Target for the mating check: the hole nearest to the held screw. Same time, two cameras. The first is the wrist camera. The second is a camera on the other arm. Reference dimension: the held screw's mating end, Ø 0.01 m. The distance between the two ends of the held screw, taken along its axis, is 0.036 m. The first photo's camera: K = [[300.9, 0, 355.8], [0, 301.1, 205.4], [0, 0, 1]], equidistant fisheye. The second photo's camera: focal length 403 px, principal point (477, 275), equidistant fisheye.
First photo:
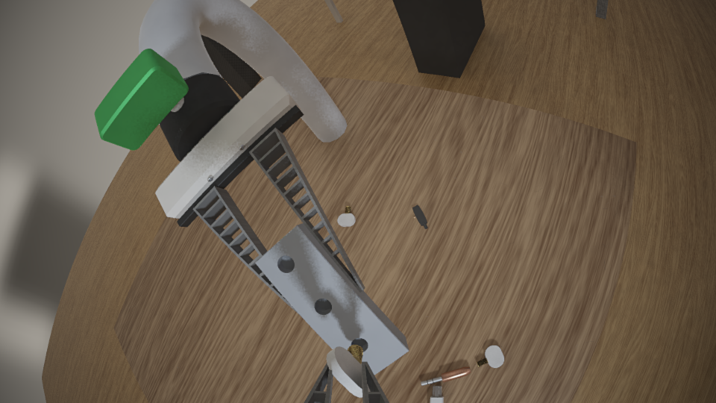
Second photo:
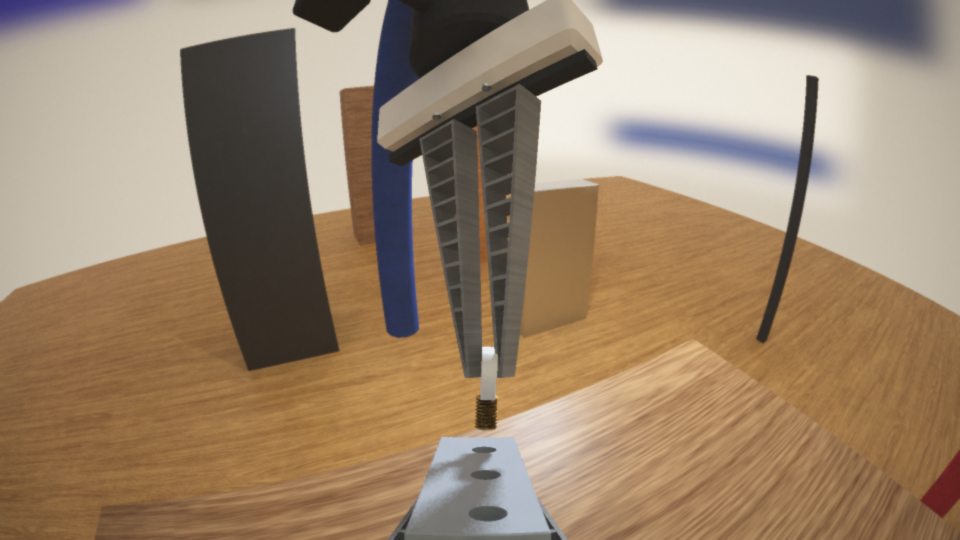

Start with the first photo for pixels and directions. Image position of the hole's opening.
(359, 345)
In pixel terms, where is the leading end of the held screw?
(355, 351)
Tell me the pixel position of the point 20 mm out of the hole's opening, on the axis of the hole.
(358, 360)
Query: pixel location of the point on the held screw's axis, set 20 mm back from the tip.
(351, 367)
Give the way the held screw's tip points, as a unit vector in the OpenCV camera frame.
[0.10, -0.01, 0.99]
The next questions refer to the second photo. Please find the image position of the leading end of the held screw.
(485, 427)
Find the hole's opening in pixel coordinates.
(484, 449)
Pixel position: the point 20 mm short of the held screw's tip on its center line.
(487, 383)
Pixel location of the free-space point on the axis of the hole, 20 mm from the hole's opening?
(484, 406)
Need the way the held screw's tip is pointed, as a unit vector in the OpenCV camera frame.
[-0.04, 0.99, -0.11]
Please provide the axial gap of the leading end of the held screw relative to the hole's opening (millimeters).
11
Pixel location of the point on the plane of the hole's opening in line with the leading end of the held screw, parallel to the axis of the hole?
(485, 451)
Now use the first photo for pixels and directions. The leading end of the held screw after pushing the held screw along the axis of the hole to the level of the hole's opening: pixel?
(356, 343)
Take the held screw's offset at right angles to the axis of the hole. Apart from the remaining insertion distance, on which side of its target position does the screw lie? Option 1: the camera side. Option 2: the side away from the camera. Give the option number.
1
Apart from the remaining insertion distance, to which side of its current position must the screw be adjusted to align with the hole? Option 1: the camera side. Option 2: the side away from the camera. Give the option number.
2
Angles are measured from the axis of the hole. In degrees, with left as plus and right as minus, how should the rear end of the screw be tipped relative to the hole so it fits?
-4°
